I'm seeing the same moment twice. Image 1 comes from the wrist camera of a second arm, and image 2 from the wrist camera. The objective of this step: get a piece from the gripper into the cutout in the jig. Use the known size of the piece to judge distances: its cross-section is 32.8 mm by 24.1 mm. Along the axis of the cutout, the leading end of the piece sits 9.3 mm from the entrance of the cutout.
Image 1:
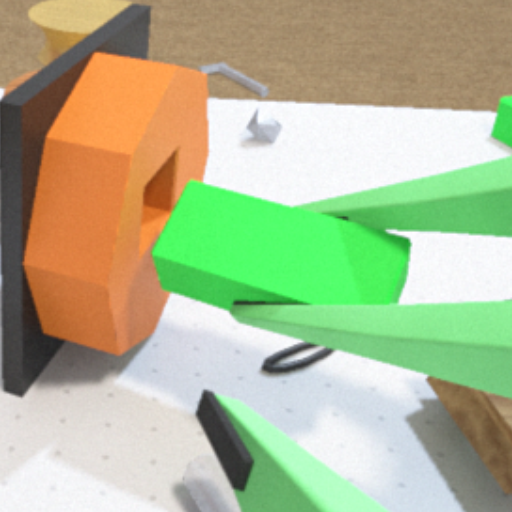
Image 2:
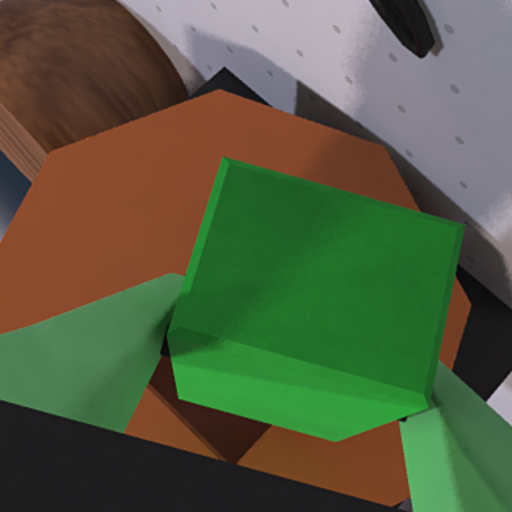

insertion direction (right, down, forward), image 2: [-0.04, 0.39, 0.92]
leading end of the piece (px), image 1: (173, 234)
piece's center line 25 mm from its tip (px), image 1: (240, 254)
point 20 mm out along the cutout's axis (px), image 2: (213, 336)
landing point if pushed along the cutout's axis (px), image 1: (148, 228)
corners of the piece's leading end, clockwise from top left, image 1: (186, 183), (193, 217), (160, 284), (150, 252)
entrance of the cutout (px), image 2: (218, 358)
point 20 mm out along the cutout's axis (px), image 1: (213, 213)
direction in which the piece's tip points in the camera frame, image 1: [-0.84, -0.27, 0.47]
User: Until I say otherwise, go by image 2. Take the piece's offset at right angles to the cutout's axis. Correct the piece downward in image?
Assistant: No
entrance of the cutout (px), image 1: (159, 201)
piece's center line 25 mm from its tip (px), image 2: (283, 343)
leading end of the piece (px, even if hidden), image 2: (272, 362)
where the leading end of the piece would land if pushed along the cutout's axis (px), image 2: (272, 372)
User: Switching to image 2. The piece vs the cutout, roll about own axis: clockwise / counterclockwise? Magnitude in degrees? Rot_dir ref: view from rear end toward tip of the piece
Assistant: counterclockwise, 29 deg
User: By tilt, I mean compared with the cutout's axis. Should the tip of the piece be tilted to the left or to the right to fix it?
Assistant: The tip should be tilted to the right.
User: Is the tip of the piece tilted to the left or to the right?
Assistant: The tip is tilted to the left.
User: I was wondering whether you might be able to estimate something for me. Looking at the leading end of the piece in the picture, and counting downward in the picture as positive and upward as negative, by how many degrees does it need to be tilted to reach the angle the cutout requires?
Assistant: +4°
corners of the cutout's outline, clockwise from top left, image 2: (113, 347), (205, 260), (322, 369), (232, 466)
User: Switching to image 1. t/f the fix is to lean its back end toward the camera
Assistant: false
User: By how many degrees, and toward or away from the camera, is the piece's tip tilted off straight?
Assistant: 5 degrees, away from the camera.
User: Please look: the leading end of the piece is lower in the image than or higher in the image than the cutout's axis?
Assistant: lower
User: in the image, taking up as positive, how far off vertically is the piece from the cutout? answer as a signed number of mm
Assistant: -10.5 mm
